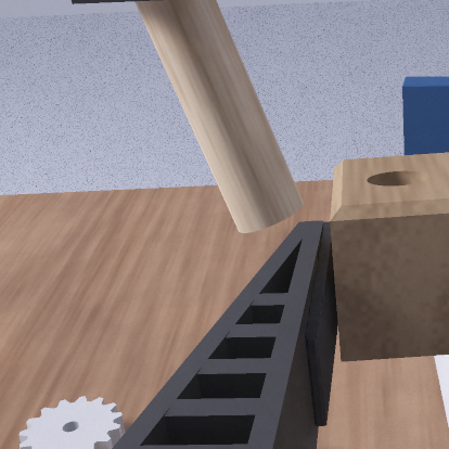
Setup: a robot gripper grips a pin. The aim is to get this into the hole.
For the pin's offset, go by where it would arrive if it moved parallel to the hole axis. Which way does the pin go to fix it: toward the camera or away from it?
Away from the camera, 26.6 mm.

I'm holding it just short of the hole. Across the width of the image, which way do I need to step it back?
To the right.

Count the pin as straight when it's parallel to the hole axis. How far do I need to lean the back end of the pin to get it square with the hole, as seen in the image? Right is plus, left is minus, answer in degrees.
18°

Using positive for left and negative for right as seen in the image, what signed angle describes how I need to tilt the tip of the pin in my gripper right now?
18°
